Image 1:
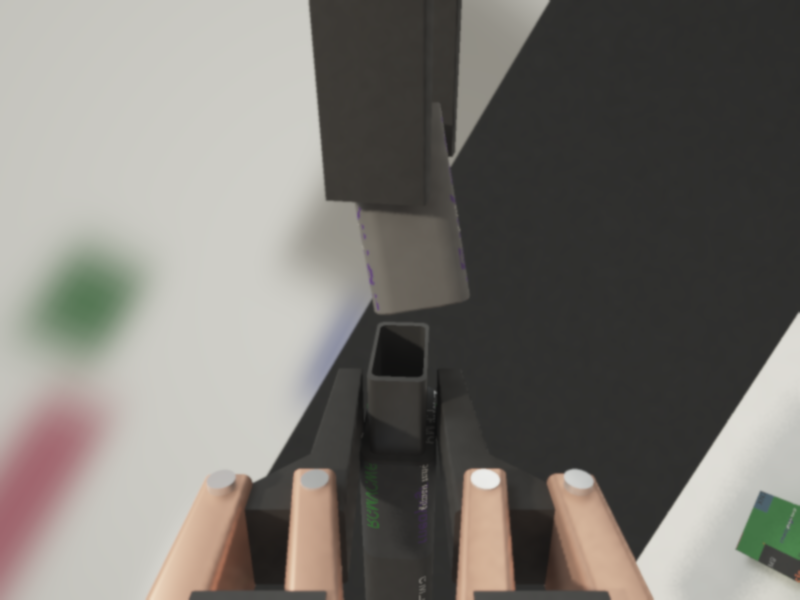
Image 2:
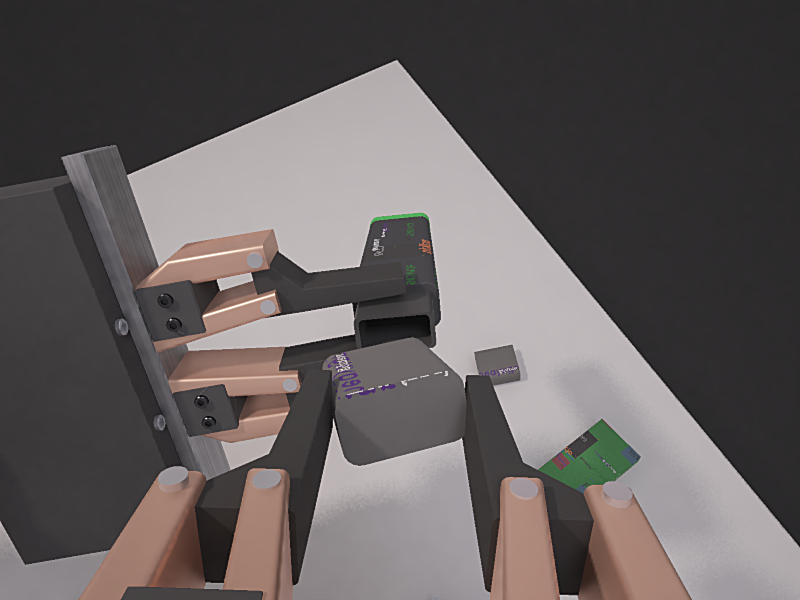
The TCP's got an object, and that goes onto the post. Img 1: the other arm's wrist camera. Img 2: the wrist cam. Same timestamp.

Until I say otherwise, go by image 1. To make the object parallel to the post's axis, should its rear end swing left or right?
right
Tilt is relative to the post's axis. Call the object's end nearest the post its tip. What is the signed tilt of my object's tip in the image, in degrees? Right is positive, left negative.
10°
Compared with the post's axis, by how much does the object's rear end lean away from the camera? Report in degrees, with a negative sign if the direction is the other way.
15
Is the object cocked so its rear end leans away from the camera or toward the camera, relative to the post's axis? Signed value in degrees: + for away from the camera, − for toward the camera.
15
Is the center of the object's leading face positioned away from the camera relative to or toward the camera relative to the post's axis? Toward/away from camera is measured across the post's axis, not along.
toward
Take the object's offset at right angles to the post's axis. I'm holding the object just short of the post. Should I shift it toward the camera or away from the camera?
I should shift it away from the camera.
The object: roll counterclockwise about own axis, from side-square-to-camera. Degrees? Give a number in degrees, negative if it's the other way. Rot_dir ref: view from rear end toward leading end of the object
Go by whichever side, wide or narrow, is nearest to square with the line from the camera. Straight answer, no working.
-2
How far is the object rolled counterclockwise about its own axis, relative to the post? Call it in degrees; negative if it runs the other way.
2
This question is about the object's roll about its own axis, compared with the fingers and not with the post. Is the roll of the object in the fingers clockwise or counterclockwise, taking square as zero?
counterclockwise
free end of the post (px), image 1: (400, 349)
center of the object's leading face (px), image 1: (422, 294)
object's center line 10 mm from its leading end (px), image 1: (414, 244)
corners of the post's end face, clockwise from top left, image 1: (378, 321), (429, 323), (426, 382), (366, 380)
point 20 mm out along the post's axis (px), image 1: (399, 264)
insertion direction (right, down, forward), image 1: [0.00, 0.90, 0.44]
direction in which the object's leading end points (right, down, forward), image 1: [0.17, 0.97, 0.18]
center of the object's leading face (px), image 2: (377, 374)
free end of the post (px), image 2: (395, 333)
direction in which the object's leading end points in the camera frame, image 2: [-0.22, -0.16, 0.96]
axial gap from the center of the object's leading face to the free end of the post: 0.016 m
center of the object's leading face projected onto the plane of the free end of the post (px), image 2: (380, 348)
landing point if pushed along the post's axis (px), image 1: (421, 362)
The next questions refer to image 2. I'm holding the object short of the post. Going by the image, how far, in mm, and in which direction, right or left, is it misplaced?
4 mm, left
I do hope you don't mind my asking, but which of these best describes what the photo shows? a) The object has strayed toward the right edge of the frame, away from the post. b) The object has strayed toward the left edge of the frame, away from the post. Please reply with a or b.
b
